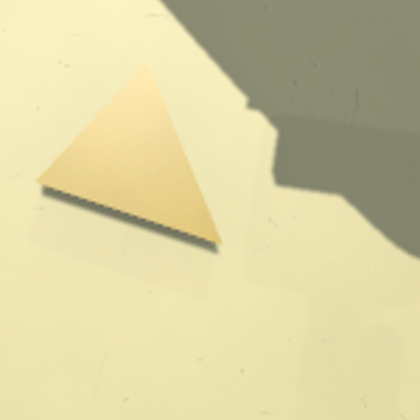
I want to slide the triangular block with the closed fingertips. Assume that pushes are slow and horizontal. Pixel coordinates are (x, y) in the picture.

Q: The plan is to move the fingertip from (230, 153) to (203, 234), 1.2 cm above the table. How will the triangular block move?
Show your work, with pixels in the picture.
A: In the picture, it goes mostly down.
The center of mass is at (135, 163).
The push's line passes right of the center of mass.
Pushing down, right of the center of mass, turns it clockwise.
Answer: It slides, and turns clockwise by about 30° (seen from above).
